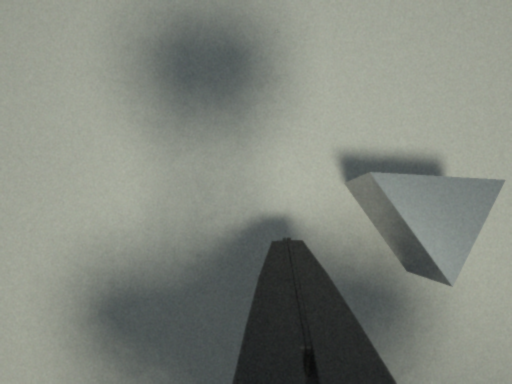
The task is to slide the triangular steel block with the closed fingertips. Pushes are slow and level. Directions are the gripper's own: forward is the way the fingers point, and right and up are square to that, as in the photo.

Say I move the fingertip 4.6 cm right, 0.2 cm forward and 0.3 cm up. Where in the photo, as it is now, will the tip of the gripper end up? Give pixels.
(414, 240)

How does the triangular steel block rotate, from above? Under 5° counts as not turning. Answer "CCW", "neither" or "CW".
CCW

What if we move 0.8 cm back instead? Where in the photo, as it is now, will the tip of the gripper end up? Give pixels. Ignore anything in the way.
(289, 270)
